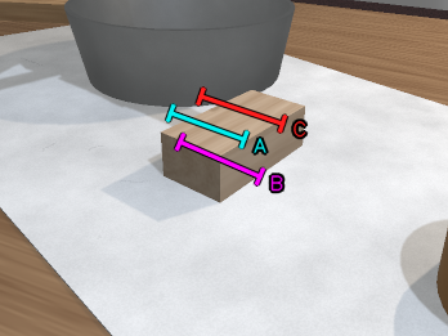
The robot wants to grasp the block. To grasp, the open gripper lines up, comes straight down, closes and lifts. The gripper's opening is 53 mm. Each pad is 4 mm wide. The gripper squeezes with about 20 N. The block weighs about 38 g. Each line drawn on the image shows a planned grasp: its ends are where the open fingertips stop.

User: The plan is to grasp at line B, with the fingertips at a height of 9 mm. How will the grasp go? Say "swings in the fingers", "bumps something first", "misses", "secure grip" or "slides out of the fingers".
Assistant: secure grip
